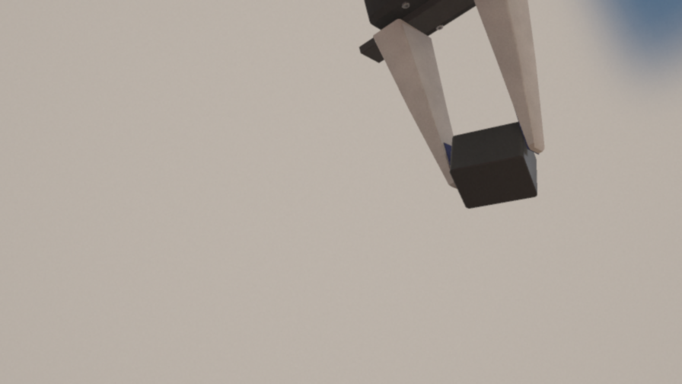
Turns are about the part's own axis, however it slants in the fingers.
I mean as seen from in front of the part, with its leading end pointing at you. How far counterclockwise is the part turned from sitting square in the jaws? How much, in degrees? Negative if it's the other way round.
-18
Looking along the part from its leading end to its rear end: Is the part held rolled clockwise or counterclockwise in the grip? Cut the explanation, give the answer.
Clockwise
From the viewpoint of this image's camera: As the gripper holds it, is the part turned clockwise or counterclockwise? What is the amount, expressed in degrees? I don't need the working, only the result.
18 degrees clockwise
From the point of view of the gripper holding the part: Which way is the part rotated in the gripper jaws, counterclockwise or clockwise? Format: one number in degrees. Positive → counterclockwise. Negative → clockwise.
18
